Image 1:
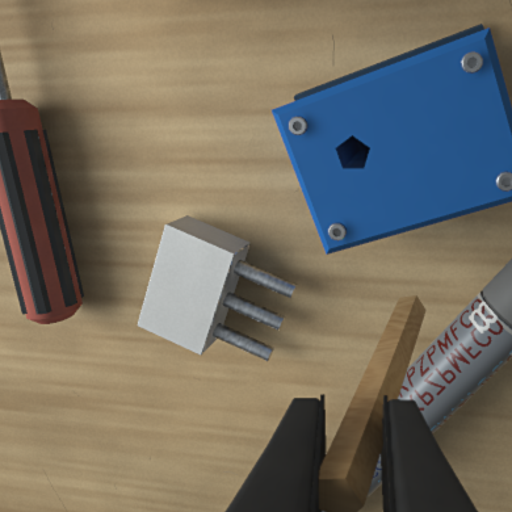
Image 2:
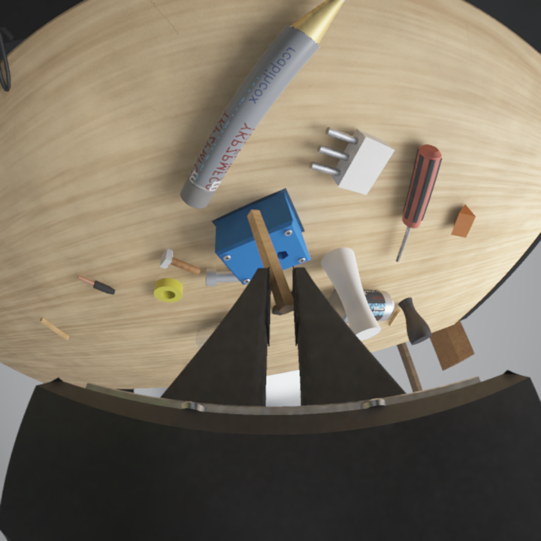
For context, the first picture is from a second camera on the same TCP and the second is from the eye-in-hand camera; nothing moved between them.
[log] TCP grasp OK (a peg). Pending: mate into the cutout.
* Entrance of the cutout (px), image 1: (352, 153)
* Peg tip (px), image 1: (411, 307)
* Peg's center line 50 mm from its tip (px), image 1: (353, 454)
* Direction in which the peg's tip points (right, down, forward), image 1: [0.29, -0.23, 0.93]
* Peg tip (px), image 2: (254, 214)
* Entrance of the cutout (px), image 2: (282, 255)
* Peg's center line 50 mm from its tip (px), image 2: (281, 292)
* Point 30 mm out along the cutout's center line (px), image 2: (291, 293)
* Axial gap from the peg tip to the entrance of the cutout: 3 mm
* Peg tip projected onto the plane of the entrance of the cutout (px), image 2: (253, 211)
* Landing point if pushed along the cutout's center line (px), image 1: (411, 302)
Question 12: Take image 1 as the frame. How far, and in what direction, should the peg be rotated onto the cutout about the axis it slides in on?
21 degrees counterclockwise
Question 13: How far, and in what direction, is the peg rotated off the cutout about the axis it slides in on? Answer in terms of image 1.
21 degrees clockwise
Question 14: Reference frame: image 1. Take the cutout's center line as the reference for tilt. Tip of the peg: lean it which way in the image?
Left
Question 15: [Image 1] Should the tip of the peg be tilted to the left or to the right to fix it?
The tip should be tilted to the left.
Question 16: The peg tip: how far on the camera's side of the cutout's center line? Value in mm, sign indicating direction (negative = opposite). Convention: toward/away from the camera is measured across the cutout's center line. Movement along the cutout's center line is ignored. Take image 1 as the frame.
-31
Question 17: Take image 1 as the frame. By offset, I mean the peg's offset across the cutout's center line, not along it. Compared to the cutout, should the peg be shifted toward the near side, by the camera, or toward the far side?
Toward the near side, 31 mm.
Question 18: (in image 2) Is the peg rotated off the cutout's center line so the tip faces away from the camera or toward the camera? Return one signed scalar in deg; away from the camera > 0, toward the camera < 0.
-2
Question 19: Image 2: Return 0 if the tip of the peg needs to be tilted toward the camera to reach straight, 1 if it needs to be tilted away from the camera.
1
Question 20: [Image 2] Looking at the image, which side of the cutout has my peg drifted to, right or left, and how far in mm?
Left, 11 mm
